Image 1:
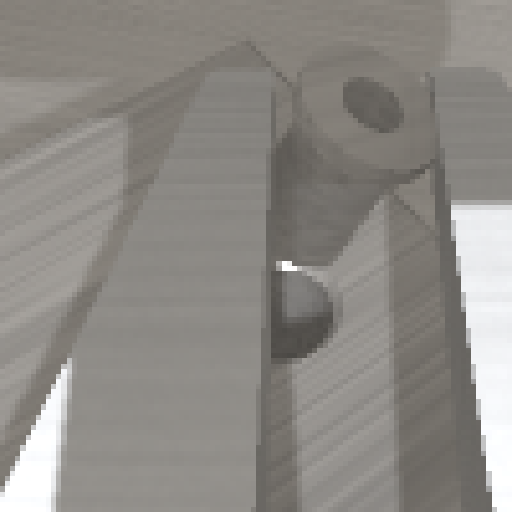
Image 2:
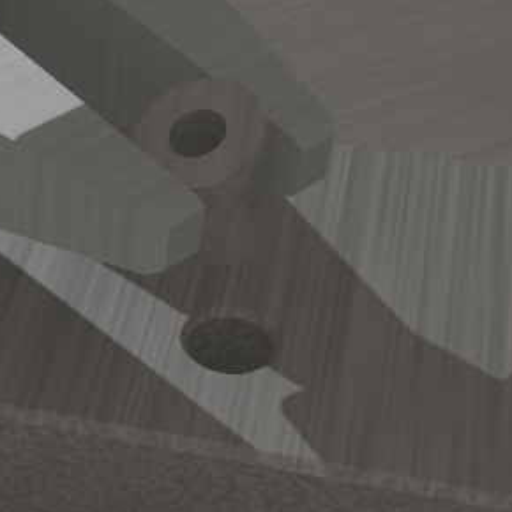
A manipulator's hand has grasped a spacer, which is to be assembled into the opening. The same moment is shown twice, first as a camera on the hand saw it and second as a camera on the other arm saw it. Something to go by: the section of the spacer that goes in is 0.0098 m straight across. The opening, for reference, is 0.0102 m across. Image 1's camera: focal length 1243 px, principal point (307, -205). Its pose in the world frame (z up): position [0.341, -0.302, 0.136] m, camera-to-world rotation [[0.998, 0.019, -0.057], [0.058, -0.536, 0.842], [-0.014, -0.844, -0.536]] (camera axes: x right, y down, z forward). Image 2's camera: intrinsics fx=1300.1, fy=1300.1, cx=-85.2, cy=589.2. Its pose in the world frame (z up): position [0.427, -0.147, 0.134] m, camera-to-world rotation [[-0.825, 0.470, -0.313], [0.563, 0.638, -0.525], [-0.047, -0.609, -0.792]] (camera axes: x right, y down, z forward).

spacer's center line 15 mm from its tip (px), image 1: (367, 113)
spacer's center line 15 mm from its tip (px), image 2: (199, 140)
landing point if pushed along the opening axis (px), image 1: (299, 328)
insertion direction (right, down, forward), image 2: [0.05, 0.61, 0.79]
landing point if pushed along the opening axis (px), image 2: (205, 335)
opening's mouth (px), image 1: (281, 306)
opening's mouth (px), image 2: (230, 339)
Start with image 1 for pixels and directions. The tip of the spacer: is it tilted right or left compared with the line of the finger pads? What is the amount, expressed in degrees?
left, 25 degrees
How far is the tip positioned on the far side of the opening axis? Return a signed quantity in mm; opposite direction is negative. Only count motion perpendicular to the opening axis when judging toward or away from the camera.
-2.5
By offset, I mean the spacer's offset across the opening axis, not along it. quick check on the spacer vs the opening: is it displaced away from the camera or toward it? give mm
toward the camera, 2.5 mm
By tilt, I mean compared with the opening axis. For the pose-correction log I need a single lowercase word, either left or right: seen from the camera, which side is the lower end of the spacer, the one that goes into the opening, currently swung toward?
left
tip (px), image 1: (296, 220)
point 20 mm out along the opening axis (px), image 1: (275, 167)
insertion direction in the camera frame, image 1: [0.01, 0.84, 0.54]
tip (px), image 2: (224, 226)
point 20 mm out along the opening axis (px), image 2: (257, 198)
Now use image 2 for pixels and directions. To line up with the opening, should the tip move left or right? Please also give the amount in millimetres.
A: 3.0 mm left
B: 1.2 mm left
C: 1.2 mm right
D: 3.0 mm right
D
